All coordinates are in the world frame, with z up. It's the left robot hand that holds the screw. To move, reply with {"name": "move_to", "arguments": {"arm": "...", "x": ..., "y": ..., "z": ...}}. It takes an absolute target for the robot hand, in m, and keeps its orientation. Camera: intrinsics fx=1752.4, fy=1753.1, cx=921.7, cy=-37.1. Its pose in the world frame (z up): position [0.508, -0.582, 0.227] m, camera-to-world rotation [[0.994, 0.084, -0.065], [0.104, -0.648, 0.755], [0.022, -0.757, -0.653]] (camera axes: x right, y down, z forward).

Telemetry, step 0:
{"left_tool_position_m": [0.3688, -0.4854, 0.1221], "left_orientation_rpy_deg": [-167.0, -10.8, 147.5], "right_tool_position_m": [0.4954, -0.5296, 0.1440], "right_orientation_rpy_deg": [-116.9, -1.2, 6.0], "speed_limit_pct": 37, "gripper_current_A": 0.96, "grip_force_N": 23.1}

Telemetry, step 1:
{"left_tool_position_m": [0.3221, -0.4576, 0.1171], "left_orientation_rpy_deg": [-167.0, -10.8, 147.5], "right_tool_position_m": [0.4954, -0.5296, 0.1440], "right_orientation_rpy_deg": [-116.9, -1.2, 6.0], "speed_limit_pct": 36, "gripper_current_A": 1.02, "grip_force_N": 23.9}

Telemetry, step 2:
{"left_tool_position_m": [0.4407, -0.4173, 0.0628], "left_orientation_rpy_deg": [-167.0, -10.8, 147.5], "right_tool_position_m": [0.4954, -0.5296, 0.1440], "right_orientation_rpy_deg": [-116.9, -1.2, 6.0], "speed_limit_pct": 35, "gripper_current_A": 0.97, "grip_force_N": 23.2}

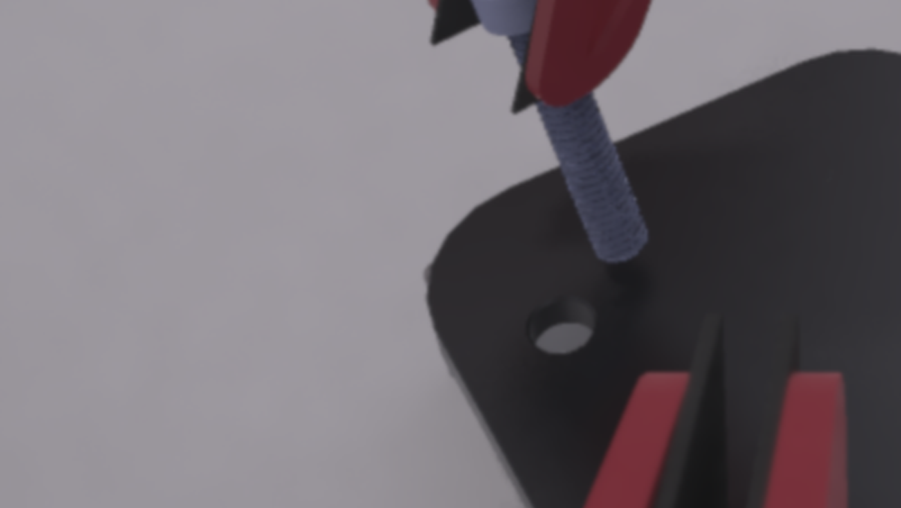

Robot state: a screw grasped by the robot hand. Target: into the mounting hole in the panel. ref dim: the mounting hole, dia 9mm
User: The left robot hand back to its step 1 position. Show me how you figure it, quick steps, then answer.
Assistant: Now at [0.4407, -0.4173, 0.0628]
Move by [-0.1186, -0.0403, 0.0543]
x: 0.4407 - 0.1186 = 0.3221
y: -0.4173 - 0.0403 = -0.4576
z: 0.0628 + 0.0543 = 0.1171
Answer: {"name": "move_to", "arguments": {"arm": "left", "x": 0.3221, "y": -0.4576, "z": 0.1171}}

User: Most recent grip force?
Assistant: 23.2 N

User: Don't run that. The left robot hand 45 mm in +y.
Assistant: {"name": "move_to", "arguments": {"arm": "left", "x": 0.4407, "y": -0.3723, "z": 0.0628}}
